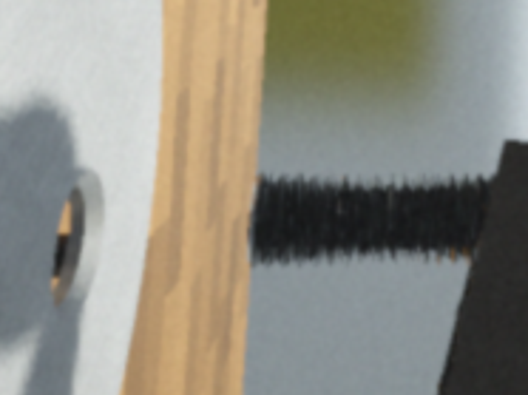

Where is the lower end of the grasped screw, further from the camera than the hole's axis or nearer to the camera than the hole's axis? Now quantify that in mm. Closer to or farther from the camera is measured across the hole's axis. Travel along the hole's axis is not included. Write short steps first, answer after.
Tip at (254, 219), hole at (80, 244)
Gap along the axis ≈ 15.6 mm
Pushed straight in, it lands at (93, 220)
Its miss has a component of 8.9 px further from the camera
Scale that way ≈ 3.12 px/mm
Offset = 8.9 / 3.12 = 2.9 mm
=> Further, 2.9 mm
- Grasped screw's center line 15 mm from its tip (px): (400, 218)
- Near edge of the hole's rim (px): (61, 245)
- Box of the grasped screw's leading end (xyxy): [246, 172, 262, 268]
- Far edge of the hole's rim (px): (98, 243)
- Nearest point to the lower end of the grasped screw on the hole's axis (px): (248, 242)
